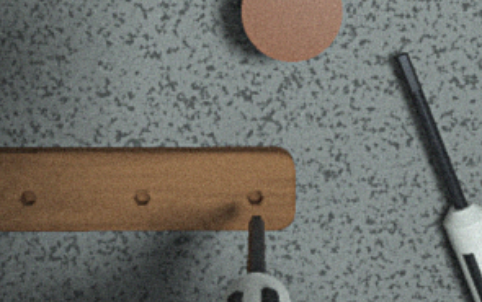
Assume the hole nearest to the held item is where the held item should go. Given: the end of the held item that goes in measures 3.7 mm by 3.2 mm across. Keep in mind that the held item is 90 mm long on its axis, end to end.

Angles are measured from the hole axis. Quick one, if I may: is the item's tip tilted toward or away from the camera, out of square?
Away

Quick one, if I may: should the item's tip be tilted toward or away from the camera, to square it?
Toward

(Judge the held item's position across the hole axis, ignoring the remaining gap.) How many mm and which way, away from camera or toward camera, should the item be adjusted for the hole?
2.7 mm away from the camera.

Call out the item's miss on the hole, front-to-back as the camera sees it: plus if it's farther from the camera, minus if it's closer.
-2.7 mm

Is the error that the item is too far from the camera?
No
